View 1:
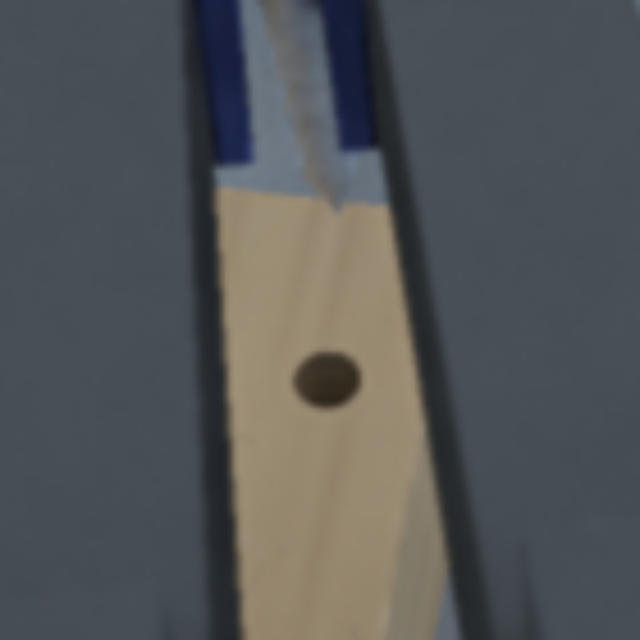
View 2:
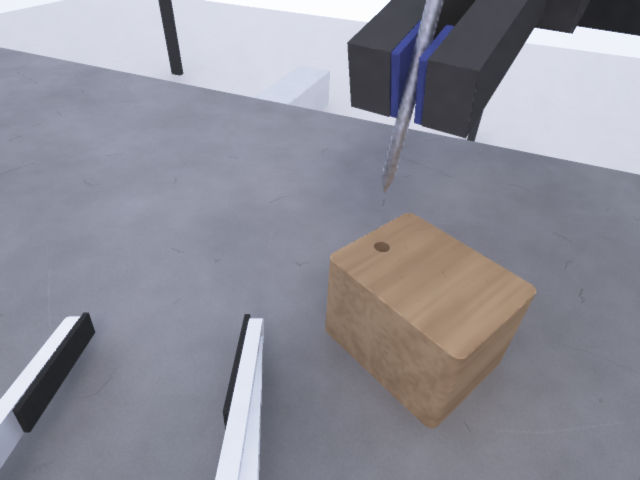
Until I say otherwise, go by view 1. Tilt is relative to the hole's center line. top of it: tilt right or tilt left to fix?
right
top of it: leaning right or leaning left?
left
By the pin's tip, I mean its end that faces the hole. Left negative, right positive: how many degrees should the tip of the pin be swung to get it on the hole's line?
-4.4°
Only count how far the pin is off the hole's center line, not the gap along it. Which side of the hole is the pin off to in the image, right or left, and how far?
Right, 2.2 mm
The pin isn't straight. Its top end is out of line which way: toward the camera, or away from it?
toward
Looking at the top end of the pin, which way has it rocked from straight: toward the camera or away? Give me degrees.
Toward the camera, 2.9°
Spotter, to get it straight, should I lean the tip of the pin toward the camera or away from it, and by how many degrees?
Toward the camera, 2.9°
